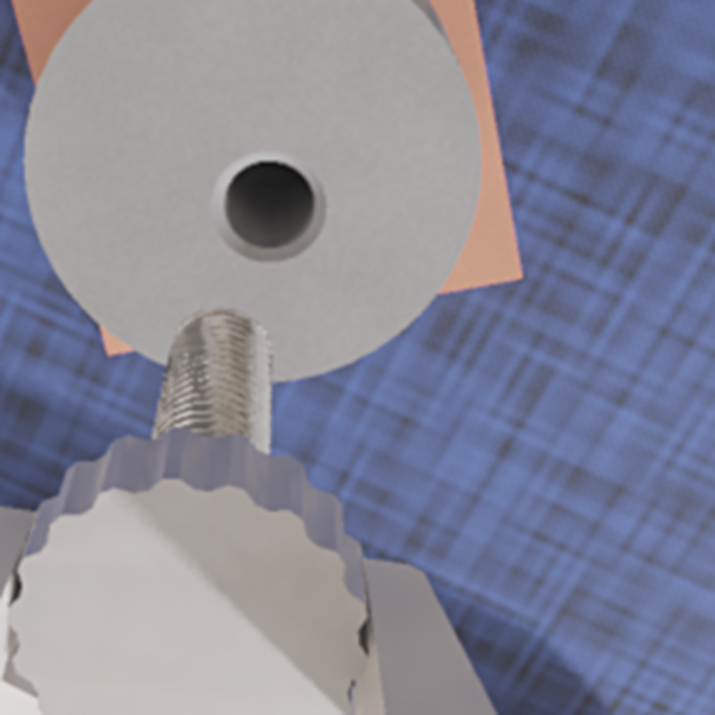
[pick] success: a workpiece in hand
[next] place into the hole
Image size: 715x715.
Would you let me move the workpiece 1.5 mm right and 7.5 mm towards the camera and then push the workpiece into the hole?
No. Tilt the workpiece's back end 2.4 deg left and 2.4 deg towards the camera, pivoting on its tip. Then make that move, and guide it straight in.
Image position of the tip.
[221, 353]
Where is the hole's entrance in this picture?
[268, 207]
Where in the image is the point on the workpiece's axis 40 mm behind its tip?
[192, 583]
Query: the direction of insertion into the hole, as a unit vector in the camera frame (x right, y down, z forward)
[0.16, -0.33, 0.93]
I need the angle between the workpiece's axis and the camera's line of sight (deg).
24.1 deg
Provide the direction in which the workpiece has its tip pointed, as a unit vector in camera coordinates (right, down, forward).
[0.12, -0.38, 0.92]
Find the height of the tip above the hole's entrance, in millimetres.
27.0 mm
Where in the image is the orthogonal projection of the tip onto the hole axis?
[253, 284]
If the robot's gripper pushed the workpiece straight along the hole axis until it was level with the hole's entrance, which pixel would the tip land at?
[241, 267]
